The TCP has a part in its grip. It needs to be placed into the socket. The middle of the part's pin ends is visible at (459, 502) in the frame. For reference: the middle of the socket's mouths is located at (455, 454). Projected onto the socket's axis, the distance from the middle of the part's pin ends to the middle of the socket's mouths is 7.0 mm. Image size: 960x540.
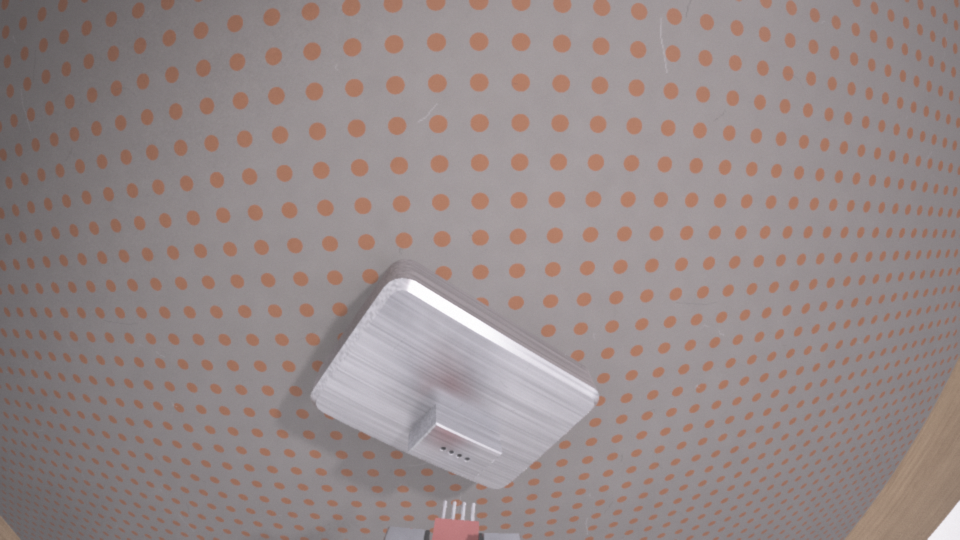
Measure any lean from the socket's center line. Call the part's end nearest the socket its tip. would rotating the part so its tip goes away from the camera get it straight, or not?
no
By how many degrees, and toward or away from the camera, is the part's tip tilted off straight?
6.9 degrees, away from the camera.
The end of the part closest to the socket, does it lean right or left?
It leans right.
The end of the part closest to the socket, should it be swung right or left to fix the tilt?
It should be swung left.
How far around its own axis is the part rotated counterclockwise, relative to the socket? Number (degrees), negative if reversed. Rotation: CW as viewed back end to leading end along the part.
33.2
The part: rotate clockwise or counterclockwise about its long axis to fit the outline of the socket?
clockwise
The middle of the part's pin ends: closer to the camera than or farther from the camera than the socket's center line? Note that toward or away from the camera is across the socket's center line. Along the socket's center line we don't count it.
farther
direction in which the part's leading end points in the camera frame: [0.04, -0.31, 0.95]
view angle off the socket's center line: 47.6 deg
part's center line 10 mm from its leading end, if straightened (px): (461, 532)
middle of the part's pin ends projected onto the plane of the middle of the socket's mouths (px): (458, 483)
